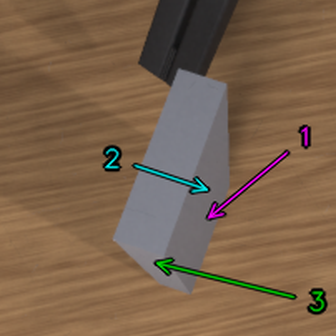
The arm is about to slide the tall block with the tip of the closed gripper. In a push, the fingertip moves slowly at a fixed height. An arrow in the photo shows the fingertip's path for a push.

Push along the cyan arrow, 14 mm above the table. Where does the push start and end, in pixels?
From (134, 165) to (206, 189)

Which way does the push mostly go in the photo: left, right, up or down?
right

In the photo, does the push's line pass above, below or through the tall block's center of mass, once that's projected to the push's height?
Above it

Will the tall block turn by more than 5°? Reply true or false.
true
